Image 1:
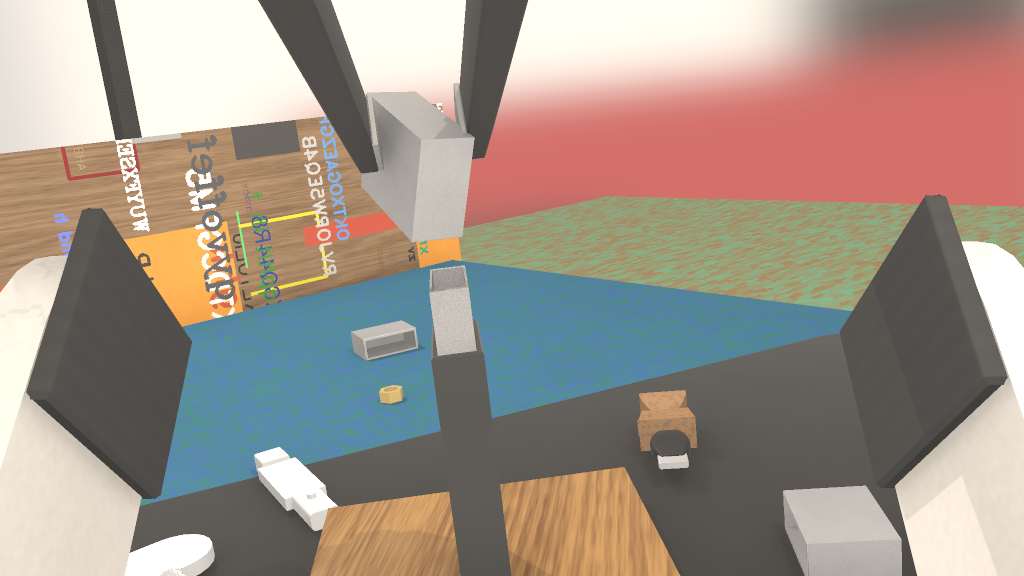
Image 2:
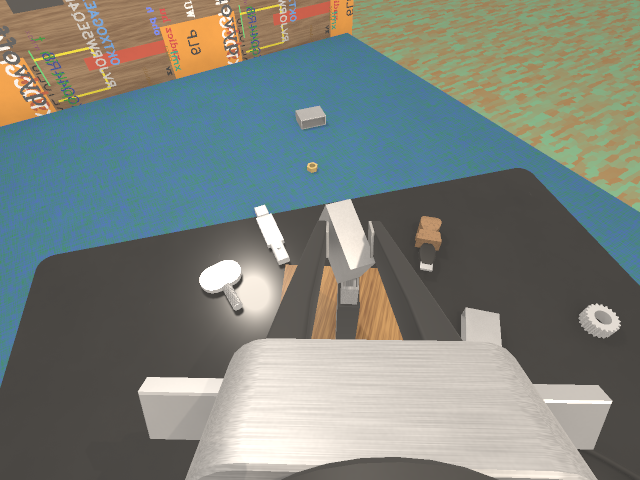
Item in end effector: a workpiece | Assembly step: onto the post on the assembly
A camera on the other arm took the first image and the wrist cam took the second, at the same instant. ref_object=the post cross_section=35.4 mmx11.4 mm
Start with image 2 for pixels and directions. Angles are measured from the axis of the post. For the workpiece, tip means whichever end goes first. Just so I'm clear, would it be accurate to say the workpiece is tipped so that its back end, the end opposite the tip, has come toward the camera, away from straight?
Yes
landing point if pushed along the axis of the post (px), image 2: (337,271)
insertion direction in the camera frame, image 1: [0.11, 0.97, 0.21]
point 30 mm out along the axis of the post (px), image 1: (435,180)

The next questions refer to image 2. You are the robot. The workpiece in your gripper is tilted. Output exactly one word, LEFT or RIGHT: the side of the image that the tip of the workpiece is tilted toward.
LEFT
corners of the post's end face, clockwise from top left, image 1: (430,269), (464,265), (468,287), (429,292)
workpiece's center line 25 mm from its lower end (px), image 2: (348,236)

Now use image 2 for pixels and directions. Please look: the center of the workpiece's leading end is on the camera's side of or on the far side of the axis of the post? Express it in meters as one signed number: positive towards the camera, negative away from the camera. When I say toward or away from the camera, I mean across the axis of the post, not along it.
0.004

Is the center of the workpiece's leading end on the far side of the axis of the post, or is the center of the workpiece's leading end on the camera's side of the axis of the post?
camera's side

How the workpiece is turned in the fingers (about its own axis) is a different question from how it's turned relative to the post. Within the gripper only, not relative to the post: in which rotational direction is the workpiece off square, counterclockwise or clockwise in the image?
Counterclockwise

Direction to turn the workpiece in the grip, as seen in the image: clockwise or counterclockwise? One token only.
clockwise
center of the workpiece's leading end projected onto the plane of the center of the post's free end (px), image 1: (419,283)
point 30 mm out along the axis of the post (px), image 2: (352,238)
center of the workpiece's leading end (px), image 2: (337,250)
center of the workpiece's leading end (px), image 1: (409,211)
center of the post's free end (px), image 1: (448,277)
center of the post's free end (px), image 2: (350,267)

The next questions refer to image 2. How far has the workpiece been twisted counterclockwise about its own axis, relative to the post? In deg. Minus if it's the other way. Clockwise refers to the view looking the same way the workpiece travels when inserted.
24

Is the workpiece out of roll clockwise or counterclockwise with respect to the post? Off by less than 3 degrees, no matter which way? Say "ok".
counterclockwise
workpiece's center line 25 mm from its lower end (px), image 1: (416,130)

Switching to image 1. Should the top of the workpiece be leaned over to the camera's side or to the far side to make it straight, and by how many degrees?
To the far side, 18 degrees.

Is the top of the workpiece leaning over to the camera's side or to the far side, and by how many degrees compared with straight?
To the camera's side, 18 degrees.

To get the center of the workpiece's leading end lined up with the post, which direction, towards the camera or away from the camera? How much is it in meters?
away, 0.003 m

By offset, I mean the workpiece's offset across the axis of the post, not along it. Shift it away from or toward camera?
Away
